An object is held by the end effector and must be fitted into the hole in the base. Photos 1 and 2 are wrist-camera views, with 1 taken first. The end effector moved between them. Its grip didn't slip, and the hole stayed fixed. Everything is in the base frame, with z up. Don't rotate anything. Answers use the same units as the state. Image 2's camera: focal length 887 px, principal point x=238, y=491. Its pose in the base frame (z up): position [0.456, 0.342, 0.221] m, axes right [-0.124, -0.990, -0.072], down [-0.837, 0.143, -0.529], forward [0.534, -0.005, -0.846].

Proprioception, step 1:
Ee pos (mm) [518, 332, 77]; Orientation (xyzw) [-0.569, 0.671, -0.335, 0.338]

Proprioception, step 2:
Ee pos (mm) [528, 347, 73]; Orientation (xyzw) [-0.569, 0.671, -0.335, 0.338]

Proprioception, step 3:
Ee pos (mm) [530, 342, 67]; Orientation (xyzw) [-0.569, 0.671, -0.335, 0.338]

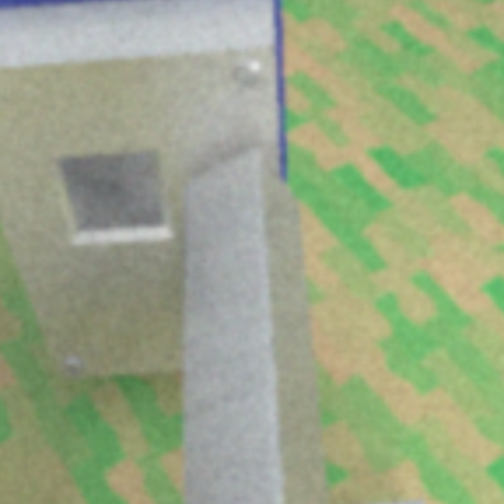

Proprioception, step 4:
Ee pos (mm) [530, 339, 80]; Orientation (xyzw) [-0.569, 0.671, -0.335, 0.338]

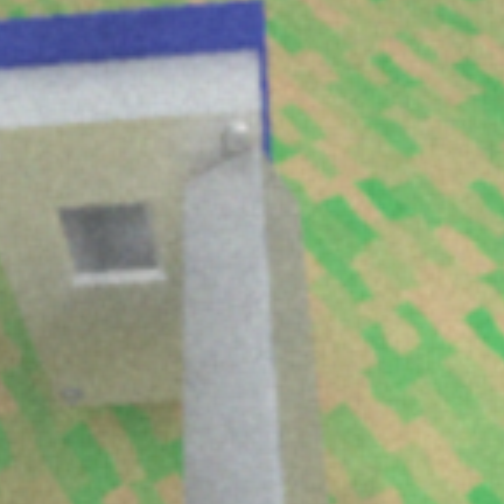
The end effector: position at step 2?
[528, 347, 73]
